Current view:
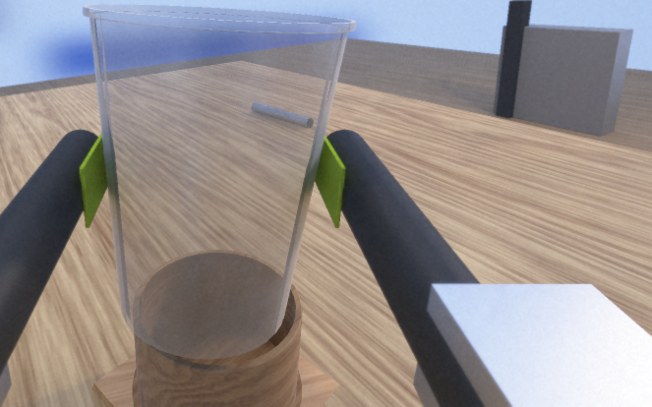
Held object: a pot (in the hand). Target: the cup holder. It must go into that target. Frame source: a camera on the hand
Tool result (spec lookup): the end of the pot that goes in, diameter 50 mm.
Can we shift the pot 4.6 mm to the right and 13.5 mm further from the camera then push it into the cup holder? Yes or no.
No. Tilt the pot's tail end 3.2° to the left and 4.4° nearer to the camera, pivoting on its tip. Then make that move, and slide it straight in.

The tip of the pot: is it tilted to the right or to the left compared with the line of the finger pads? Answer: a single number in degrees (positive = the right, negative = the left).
-3.1
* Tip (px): (203, 296)
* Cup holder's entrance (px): (217, 299)
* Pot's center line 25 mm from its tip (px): (207, 223)
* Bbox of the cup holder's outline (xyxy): [139, 252, 295, 364]
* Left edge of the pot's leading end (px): (121, 293)
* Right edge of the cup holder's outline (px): (294, 299)
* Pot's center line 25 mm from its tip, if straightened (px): (202, 226)
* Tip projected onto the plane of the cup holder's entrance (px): (203, 330)
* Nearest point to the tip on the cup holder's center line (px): (217, 268)
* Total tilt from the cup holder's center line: 5.4°
